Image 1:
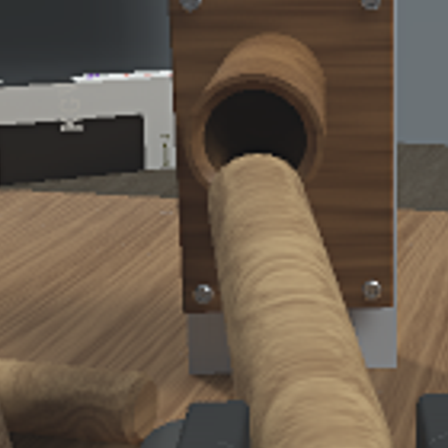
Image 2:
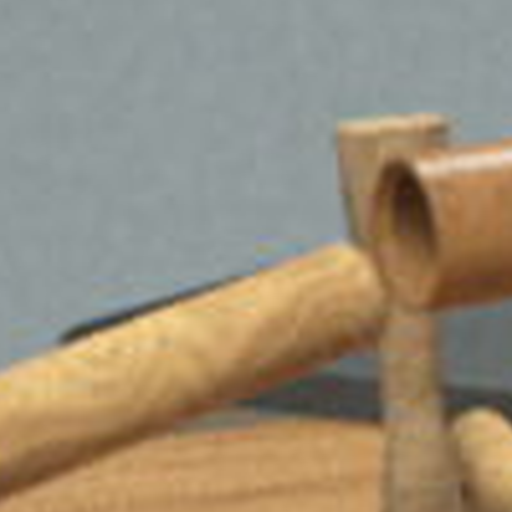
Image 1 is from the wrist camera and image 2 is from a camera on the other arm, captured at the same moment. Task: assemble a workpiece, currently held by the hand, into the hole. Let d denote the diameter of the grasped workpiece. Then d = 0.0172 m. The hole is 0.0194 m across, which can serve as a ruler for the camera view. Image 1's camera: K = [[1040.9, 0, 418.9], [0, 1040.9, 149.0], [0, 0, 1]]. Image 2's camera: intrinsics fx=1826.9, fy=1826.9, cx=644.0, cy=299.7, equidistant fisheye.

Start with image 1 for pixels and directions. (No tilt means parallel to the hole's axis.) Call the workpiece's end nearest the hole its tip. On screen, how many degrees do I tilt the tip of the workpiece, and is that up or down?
9°, down
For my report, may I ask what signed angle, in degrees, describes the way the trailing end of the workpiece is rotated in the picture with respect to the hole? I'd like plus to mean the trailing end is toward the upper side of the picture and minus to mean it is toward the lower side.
-9°
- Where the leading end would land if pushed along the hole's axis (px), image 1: [258, 183]
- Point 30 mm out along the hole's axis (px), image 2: [229, 261]
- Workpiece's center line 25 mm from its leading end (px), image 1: [270, 258]
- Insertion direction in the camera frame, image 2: [0.84, -0.15, 0.52]
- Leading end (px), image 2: [363, 291]
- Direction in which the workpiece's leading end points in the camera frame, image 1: [-0.24, -0.37, 0.90]
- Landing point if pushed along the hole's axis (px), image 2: [409, 283]
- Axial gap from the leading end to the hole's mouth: 8 mm
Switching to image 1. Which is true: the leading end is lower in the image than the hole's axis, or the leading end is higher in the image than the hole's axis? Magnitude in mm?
8 mm lower
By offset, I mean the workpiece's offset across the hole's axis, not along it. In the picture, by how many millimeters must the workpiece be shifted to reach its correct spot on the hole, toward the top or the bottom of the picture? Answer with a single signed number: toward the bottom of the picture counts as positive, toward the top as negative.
-8 mm
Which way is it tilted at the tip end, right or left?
left
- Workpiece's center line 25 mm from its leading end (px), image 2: [231, 343]
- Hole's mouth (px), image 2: [404, 235]
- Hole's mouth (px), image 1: [254, 142]
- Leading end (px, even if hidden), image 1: [255, 194]
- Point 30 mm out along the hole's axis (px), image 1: [242, 183]
